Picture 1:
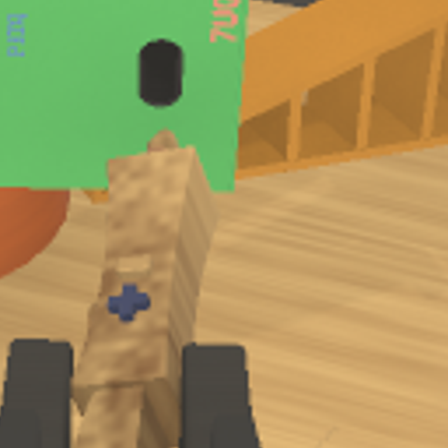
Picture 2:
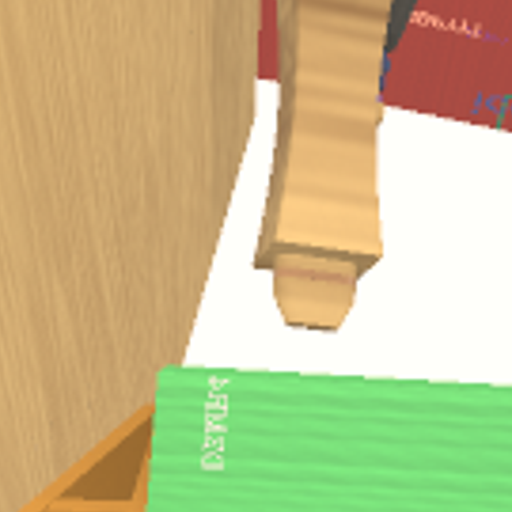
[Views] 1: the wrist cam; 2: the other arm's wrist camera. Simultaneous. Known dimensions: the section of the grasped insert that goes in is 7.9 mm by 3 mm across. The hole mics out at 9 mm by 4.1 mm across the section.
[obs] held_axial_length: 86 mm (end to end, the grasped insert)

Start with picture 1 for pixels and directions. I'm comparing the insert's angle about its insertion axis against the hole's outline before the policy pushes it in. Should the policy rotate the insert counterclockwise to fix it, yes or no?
No.
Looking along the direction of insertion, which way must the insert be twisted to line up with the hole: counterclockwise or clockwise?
clockwise
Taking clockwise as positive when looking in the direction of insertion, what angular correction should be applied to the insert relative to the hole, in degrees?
18°
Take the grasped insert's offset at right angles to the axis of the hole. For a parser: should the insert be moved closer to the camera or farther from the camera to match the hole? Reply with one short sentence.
It should be moved closer to the camera.
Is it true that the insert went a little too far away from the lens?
Yes
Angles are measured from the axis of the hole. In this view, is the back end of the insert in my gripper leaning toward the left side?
Yes
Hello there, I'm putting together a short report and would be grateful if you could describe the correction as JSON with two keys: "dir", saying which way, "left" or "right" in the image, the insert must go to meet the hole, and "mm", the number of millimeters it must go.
{"dir": "left", "mm": 1.0}
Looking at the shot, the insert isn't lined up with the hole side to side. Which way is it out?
Right
